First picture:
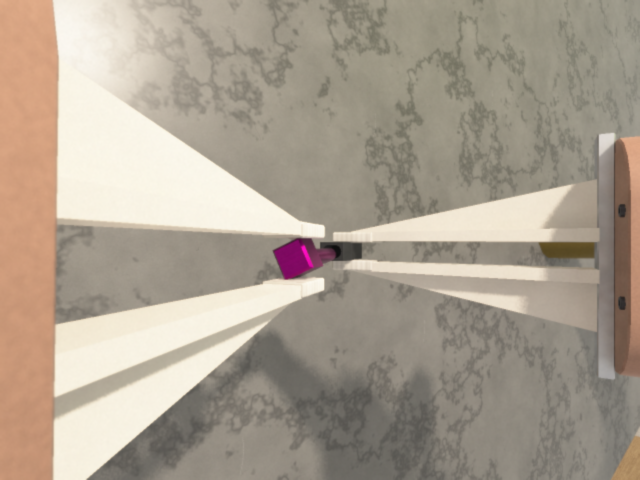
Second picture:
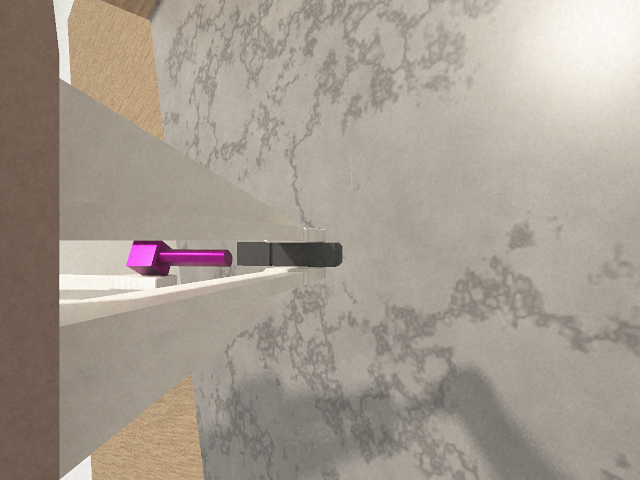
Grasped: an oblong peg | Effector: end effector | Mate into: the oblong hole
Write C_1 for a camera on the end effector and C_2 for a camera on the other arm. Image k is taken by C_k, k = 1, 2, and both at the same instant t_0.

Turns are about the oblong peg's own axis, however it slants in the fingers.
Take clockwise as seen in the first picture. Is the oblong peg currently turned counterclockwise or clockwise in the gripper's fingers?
Counterclockwise
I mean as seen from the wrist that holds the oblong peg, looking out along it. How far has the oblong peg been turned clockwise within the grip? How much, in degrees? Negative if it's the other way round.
-25
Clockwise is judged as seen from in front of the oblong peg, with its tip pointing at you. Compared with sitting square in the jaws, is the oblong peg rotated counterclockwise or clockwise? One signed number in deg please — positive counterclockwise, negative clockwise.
-25
